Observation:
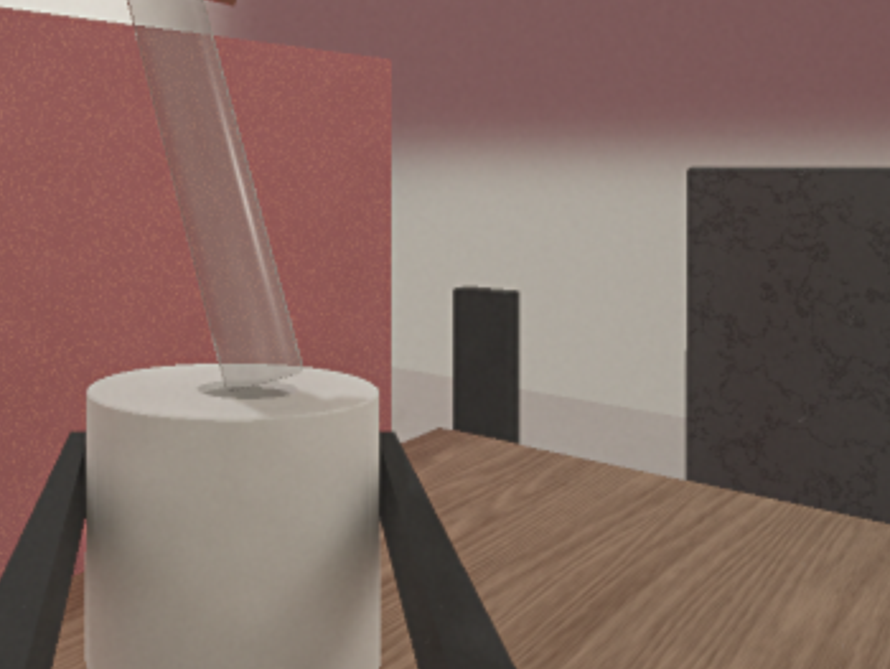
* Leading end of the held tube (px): (265, 382)
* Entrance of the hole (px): (247, 388)
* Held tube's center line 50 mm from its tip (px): (200, 133)
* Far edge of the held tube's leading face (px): (266, 381)
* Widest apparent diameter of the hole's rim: 89 px
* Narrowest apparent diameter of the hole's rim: 17 px
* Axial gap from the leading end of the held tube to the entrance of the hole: 2.2 mm
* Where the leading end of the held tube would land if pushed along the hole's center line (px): (265, 394)
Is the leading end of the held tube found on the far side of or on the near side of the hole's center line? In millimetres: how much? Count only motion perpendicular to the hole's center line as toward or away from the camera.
Unclear from this view: probably between 10.0 mm to the near side and 1.0 mm to the far side. I'd look again from closer, or from another side.
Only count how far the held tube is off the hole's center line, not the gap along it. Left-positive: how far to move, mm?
3.4 mm
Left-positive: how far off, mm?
-3.4 mm
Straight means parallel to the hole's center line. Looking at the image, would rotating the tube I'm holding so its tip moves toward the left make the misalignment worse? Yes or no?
No
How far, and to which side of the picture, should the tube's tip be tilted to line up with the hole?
15° to the left
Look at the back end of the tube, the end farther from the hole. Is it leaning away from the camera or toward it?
Away
